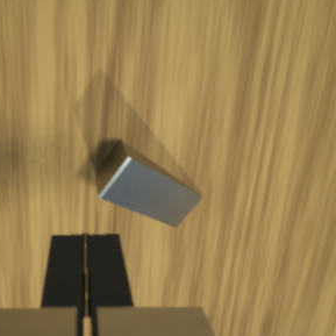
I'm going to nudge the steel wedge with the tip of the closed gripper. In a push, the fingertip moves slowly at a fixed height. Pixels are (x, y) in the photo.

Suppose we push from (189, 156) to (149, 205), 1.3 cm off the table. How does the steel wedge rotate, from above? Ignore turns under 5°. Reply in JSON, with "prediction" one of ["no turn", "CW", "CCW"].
{"prediction": "CW"}
